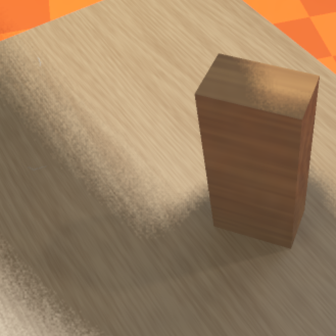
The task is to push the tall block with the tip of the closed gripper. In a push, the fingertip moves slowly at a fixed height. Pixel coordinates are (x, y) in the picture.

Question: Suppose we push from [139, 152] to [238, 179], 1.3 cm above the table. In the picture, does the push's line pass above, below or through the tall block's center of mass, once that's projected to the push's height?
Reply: Above it

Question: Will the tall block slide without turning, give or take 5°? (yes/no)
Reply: no
